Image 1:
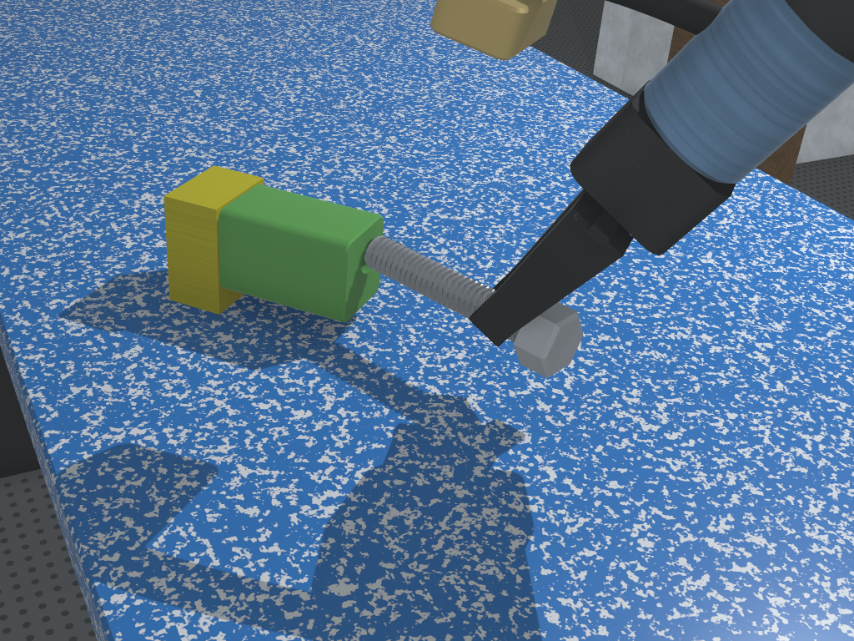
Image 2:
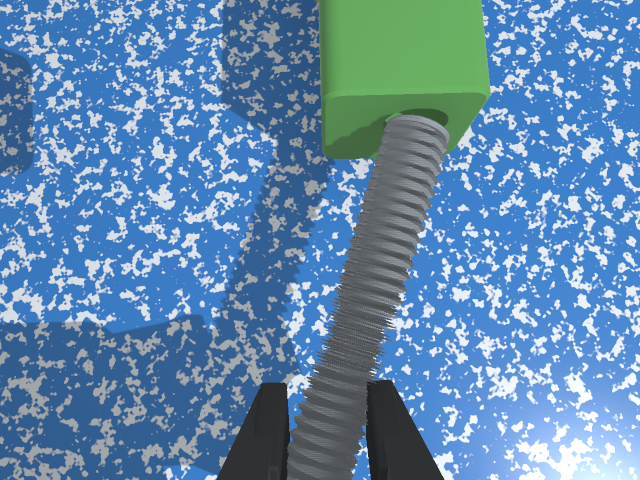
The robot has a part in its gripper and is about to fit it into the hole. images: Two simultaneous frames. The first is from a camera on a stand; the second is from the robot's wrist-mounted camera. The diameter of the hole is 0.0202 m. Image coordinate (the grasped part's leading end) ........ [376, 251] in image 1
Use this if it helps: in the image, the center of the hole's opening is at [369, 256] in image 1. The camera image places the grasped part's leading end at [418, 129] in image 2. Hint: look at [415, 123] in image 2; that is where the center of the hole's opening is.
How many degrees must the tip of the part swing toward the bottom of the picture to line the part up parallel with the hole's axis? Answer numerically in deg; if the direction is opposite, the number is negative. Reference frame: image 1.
10
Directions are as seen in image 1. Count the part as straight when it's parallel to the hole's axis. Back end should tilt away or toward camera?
away
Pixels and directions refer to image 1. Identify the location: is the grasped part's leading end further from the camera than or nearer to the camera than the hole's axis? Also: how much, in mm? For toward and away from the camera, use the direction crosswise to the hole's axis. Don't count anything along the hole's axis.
Nearer, 2.4 mm
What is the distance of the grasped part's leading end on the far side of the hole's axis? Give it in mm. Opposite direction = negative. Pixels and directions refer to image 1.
-2.4
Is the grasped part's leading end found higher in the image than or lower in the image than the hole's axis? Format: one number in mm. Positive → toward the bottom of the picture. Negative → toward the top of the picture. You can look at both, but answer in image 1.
-3.8
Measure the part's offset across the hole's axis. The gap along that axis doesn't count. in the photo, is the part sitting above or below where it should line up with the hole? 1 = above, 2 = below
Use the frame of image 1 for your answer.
1
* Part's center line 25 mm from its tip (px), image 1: [409, 268]
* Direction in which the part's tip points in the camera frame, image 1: [-0.75, -0.40, 0.54]
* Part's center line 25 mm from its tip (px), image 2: [395, 206]
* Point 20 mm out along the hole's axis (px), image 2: [419, 184]
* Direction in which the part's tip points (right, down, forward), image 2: [0.30, -0.94, 0.18]
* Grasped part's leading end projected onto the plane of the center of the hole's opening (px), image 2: [417, 116]
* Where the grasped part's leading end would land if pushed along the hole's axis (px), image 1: [369, 249]
